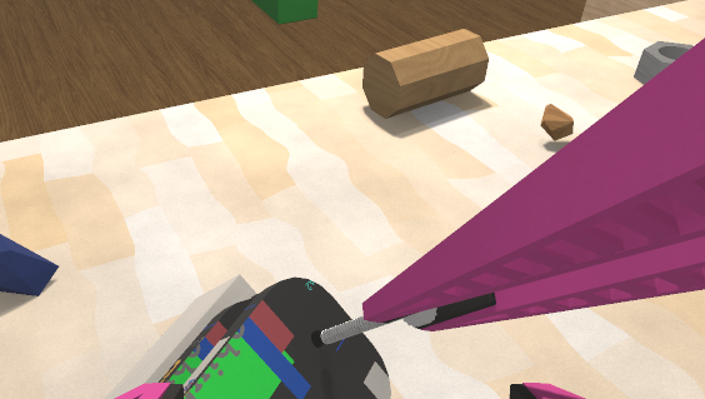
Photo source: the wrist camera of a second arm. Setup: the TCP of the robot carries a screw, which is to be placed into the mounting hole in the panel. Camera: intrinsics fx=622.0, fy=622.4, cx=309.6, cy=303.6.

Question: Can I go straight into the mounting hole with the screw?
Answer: Yes. It's lined up and straight, so push it straight in.
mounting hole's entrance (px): [318, 339]
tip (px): [325, 337]
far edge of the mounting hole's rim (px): [324, 336]
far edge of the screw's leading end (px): [330, 335]
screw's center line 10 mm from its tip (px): [351, 328]
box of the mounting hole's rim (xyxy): [311, 329, 325, 348]
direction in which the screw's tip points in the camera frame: [-0.64, 0.27, 0.72]
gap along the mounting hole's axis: 2.4 mm
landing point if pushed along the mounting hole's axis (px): [319, 339]
